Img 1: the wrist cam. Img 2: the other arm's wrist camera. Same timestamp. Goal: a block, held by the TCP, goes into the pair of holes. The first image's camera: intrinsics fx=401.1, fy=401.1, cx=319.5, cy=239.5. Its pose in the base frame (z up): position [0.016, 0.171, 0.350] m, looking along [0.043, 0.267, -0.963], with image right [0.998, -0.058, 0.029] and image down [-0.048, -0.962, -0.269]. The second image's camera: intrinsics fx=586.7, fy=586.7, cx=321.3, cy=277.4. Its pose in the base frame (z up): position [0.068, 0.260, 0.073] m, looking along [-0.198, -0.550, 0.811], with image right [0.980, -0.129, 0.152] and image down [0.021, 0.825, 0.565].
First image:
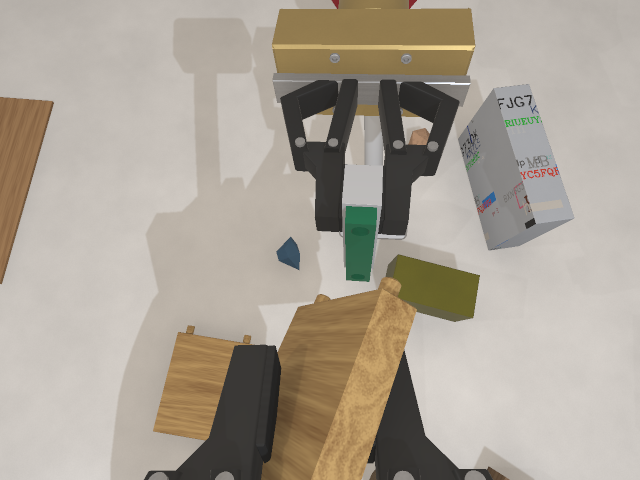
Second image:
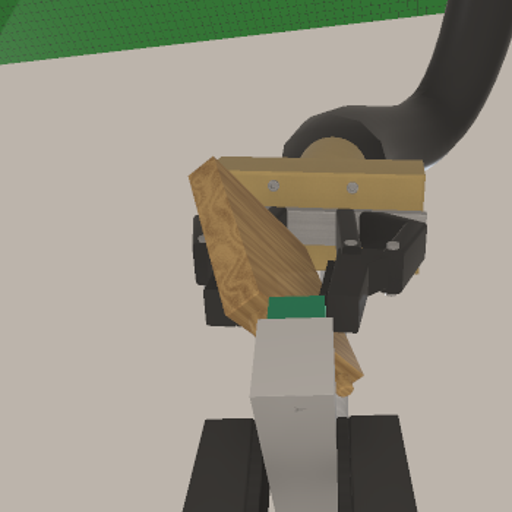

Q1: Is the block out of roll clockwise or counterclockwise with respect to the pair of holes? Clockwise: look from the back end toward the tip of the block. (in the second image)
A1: Clockwise
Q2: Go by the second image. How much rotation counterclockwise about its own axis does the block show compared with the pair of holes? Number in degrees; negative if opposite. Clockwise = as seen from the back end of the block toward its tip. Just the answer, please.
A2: -31
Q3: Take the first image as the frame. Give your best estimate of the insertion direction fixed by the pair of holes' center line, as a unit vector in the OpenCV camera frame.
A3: [0.10, -0.89, 0.44]
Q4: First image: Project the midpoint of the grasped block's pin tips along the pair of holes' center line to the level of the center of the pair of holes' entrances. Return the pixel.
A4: (357, 226)
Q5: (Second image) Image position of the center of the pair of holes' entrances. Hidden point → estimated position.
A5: (305, 379)
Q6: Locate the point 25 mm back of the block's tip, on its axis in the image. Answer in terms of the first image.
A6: (323, 364)
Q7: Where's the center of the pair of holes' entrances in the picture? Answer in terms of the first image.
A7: (358, 256)
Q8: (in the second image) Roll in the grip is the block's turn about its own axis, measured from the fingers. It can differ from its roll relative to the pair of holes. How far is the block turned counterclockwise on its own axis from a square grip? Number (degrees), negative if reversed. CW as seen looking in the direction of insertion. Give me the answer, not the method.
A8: -31
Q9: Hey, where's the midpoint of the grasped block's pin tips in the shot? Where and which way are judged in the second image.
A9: (308, 365)
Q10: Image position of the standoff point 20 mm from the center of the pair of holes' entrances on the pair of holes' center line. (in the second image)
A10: (306, 313)
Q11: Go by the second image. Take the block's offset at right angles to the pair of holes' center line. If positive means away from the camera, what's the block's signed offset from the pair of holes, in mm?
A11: +25.5 mm
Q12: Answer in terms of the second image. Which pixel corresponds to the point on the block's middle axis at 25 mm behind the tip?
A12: (285, 304)
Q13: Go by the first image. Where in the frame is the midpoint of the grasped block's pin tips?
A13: (353, 290)
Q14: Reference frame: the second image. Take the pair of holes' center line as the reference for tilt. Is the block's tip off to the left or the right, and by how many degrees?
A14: The right, 17°
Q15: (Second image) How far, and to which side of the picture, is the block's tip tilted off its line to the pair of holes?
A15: 17° to the right
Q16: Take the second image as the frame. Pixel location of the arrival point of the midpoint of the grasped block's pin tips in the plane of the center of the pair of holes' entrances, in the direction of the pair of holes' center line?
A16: (307, 438)
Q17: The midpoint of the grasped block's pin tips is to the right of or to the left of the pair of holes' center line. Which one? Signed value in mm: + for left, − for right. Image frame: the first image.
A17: 1.2
